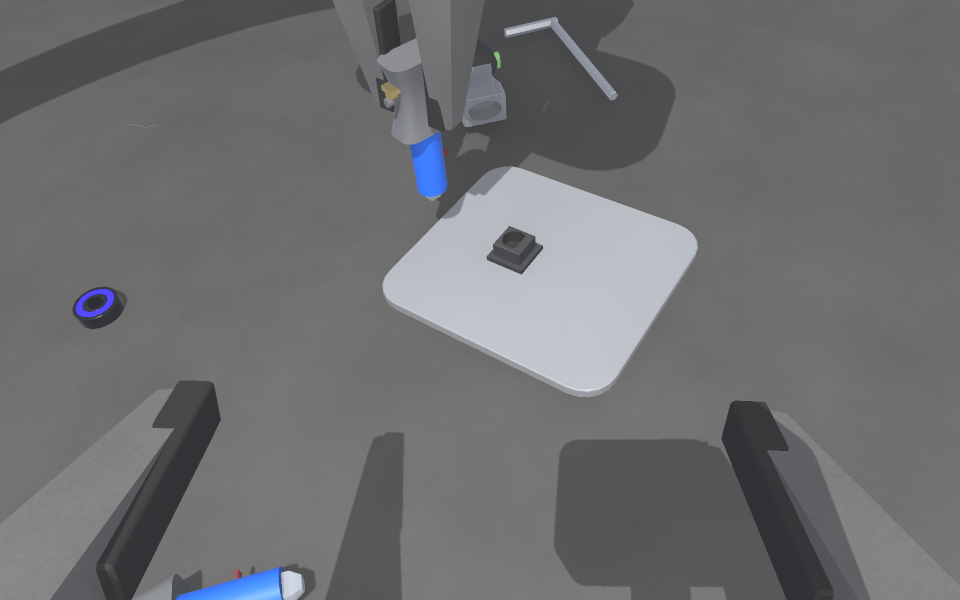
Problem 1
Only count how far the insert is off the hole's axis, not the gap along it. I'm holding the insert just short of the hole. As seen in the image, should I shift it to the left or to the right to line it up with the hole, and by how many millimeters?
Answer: To the right, 29 mm
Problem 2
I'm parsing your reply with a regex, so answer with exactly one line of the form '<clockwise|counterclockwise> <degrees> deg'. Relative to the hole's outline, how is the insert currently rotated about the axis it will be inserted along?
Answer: clockwise 17.3 deg
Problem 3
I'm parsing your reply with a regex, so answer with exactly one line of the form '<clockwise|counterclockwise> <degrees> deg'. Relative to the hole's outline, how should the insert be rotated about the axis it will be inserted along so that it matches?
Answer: counterclockwise 17.3 deg
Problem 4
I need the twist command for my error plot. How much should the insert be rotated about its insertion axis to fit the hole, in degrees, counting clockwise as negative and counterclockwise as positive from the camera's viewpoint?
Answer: 17.3°
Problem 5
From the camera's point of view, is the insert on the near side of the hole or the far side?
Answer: The far side.
